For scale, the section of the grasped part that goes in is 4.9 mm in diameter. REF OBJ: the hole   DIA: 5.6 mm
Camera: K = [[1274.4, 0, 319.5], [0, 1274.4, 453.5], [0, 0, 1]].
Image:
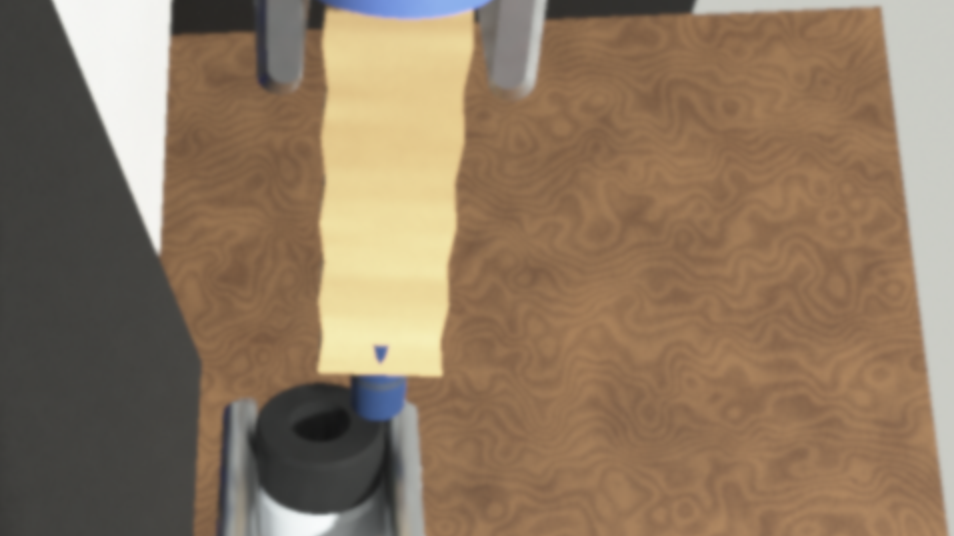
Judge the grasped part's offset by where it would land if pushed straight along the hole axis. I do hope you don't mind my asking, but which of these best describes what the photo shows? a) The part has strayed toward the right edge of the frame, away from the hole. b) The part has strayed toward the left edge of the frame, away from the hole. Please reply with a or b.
a
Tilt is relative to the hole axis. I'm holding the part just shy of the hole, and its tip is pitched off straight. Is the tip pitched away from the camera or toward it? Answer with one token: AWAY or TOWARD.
TOWARD
